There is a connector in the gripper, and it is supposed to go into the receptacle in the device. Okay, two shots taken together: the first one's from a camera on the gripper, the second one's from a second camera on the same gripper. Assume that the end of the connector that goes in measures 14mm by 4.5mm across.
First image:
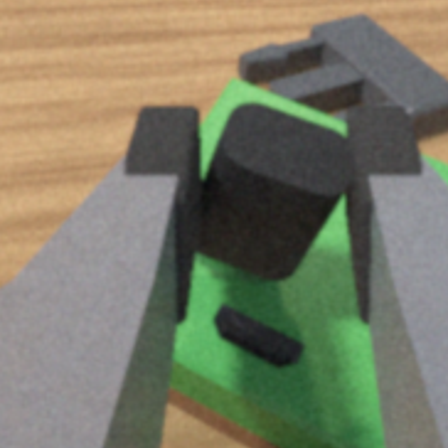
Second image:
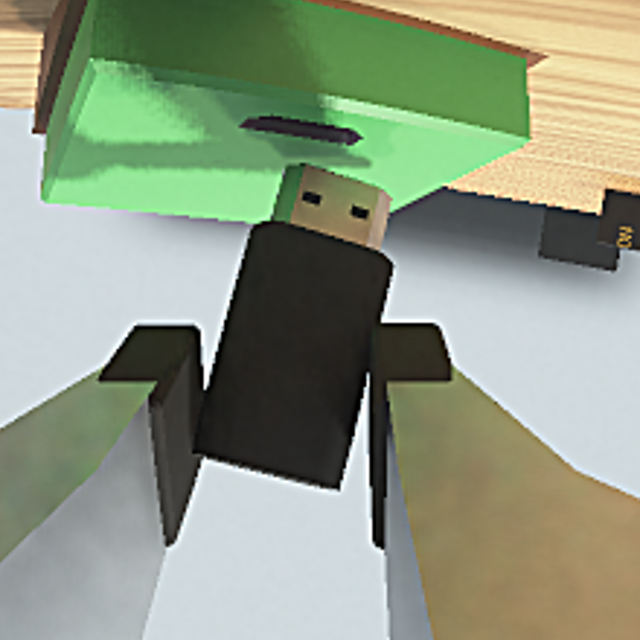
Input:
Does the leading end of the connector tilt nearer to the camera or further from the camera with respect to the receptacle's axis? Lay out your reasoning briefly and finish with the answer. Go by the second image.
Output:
If it were straight, the connector would be seen about 72° from end-on
It's seen about 67° from end-on
Its back end leans 72 - 67 = 5° nearer to the camera, so its leading end points further from the camera
Final answer: Further

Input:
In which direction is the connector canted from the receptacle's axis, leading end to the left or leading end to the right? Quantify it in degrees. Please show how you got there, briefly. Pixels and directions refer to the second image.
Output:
Leading end at [339, 180]
30 mm back along its center line: [280, 411]
If it were straight, that would be at [339, 420]
The difference has a component of 59.2 px to the left
At about 8.42 px/mm, that's 59.2 / 8.42 = 7.0 mm
Its back end leans asin(7.0 / 30) = 13° that way, so its leading end points to the right
Final answer: Right, 13°

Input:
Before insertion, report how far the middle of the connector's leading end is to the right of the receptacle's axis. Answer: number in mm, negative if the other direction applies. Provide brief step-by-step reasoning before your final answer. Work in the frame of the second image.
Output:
Leading end at [339, 180], receptacle at [304, 129]
Gap along the axis ≈ 2.9 mm
Pushed straight in, it lands at [339, 159]
Its miss has a component of 35.2 px to the right
Scale that way ≈ 8.3 px/mm
Offset = 35.2 / 8.3 = 4.2 mm
Final answer: 4.2

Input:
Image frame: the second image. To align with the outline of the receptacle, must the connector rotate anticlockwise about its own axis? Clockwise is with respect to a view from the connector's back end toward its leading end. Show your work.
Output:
Across its leading end, its midline runs from [286, 164] to [392, 197]
Matched to the receptacle, that would run from [290, 160] to [387, 200]
So it's rolled about 13° anticlockwise
Final answer: No

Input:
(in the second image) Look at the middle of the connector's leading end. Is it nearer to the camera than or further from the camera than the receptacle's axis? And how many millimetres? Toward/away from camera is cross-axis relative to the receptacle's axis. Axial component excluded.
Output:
Further, 10.2 mm

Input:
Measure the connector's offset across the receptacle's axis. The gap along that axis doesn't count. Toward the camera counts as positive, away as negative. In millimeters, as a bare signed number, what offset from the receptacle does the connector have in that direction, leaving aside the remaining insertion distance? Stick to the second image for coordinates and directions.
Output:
-10.2
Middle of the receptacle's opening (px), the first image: [255, 337]
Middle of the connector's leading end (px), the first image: [231, 261]
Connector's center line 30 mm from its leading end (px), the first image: [276, 173]
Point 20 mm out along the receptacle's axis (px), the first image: [254, 271]
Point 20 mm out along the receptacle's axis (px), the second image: [302, 300]
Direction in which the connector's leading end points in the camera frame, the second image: [0.23, -0.96, 0.17]
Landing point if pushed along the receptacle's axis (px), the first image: [232, 271]
